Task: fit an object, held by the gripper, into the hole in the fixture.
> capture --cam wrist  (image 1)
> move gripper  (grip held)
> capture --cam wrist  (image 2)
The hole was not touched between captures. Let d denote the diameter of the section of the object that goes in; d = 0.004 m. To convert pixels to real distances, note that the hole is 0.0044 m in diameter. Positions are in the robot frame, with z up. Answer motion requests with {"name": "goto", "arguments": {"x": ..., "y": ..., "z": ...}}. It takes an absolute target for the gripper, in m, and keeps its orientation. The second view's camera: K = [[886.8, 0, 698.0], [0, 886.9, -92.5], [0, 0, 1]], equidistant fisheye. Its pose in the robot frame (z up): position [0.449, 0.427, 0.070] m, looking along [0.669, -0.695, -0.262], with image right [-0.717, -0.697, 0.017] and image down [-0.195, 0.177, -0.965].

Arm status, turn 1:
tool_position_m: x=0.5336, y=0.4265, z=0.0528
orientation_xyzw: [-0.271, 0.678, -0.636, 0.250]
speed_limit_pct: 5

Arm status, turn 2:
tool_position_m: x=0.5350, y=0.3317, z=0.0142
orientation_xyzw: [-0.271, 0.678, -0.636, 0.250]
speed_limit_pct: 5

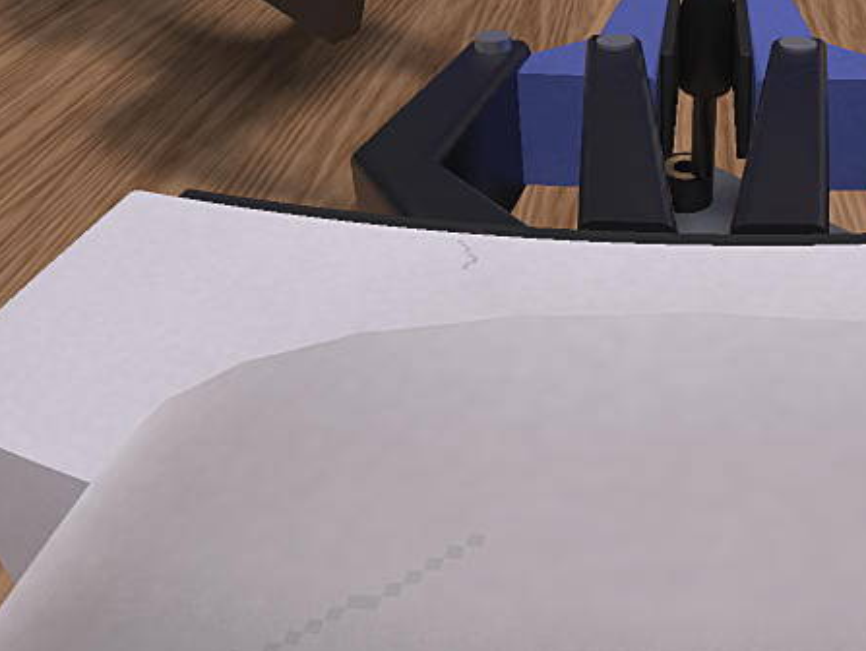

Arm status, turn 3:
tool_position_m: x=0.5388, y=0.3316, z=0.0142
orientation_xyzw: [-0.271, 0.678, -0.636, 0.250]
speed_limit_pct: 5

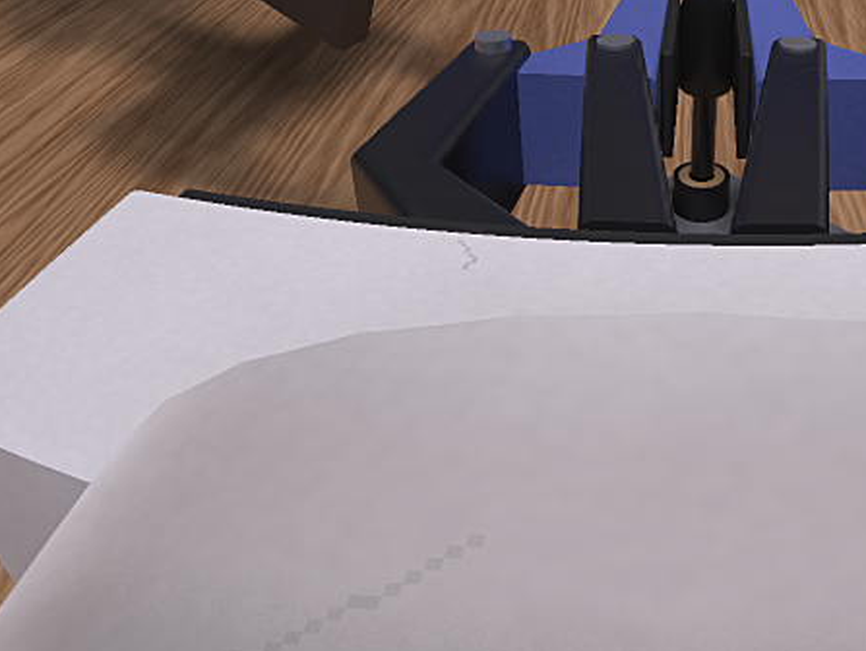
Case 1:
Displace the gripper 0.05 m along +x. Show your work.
Now at x=0.5388, y=0.3316, z=0.0142
Move by x=0.0500, y=0.0000, z=0.0000
x: 0.5388 + 0.0500 = 0.5888
y: 0.3316 + 0.0000 = 0.3316
z: 0.0142 + 0.0000 = 0.0142
Final answer: {"name": "goto", "arguments": {"x": 0.5888, "y": 0.3316, "z": 0.0142}}

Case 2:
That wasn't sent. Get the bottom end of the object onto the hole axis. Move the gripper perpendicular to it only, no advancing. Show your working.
Now at x=0.5388, y=0.3316, z=0.0142
Move by x=0.0000, y=0.0002, z=0.0000
x: 0.5388 + 0.0000 = 0.5388
y: 0.3316 + 0.0002 = 0.3318
z: 0.0142 + 0.0000 = 0.0142
Final answer: {"name": "goto", "arguments": {"x": 0.5388, "y": 0.3318, "z": 0.0142}}
